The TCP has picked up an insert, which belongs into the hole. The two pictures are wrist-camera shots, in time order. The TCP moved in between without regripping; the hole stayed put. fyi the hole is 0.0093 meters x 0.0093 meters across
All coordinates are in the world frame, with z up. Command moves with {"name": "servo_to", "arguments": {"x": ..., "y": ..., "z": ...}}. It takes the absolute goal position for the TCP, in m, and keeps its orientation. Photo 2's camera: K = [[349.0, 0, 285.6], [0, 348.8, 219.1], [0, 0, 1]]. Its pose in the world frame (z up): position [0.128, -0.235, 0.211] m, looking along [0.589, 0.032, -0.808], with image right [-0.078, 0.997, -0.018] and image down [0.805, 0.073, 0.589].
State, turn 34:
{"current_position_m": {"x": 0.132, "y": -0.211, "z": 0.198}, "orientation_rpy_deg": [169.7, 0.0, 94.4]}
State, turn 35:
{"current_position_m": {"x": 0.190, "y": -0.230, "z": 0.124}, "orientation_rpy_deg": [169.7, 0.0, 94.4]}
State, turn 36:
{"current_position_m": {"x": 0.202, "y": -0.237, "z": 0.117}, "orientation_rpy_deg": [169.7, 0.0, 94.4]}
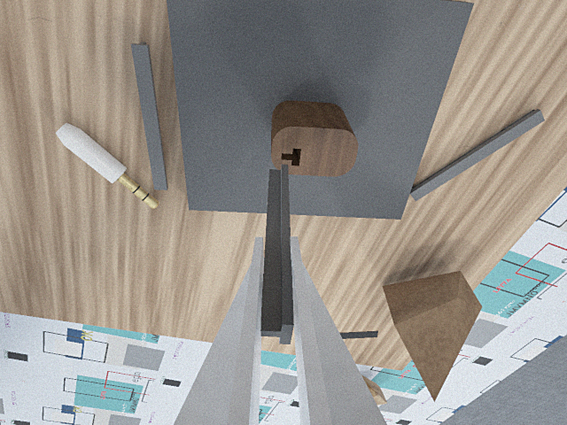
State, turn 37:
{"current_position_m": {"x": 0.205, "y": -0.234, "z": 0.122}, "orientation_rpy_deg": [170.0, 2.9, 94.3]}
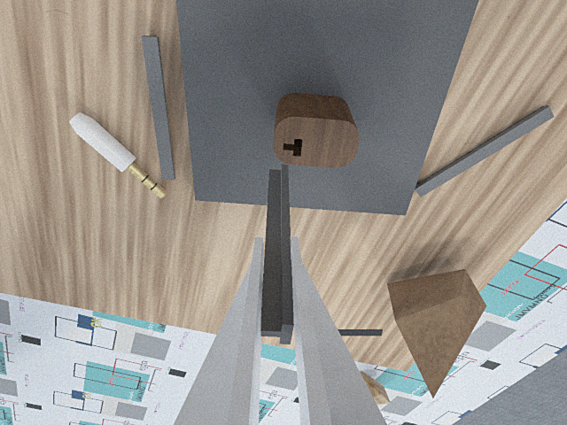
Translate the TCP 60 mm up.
{"name": "servo_to", "arguments": {"x": 0.205, "y": -0.234, "z": 0.182}}
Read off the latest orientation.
[170.0, 2.9, 94.3]
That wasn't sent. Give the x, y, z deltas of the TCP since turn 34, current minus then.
{"x": 0.073, "y": -0.023, "z": -0.076}
